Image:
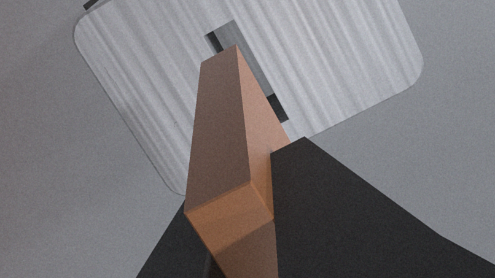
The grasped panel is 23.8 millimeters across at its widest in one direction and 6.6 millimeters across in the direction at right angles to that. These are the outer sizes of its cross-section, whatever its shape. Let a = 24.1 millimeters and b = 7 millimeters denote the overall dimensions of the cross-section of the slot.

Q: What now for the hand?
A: It's lined up and straight, so guide it straight in.
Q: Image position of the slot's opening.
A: (247, 78)
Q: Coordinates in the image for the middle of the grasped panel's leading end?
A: (251, 111)
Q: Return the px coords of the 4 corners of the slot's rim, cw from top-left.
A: (203, 36), (234, 19), (289, 119), (259, 134)
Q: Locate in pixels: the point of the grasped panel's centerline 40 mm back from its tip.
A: (271, 239)
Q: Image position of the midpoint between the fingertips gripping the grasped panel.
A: (258, 185)
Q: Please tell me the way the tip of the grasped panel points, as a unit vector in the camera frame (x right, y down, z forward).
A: [0.00, -0.35, 0.94]
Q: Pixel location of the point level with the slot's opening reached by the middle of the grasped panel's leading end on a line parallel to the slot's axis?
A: (246, 78)
